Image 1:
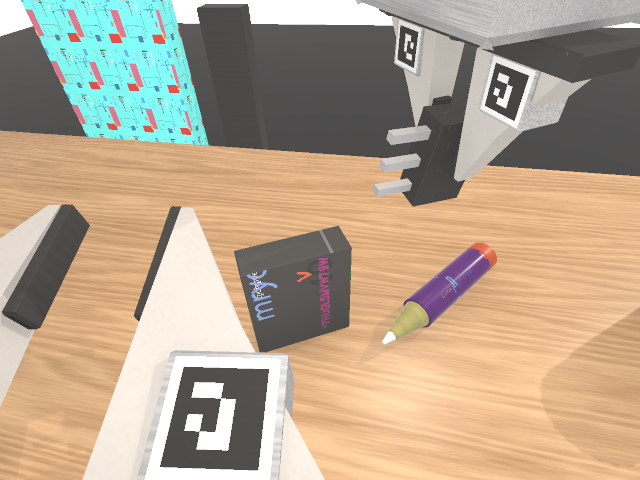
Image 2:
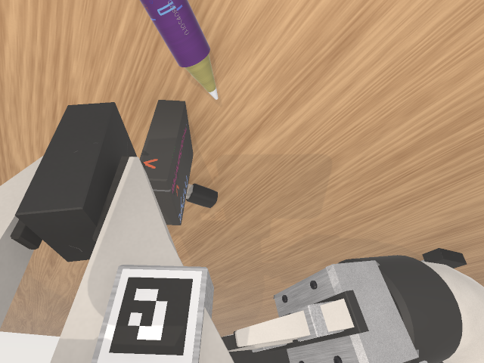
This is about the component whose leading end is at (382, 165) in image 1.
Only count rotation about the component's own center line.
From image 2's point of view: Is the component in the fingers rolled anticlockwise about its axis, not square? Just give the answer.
Yes
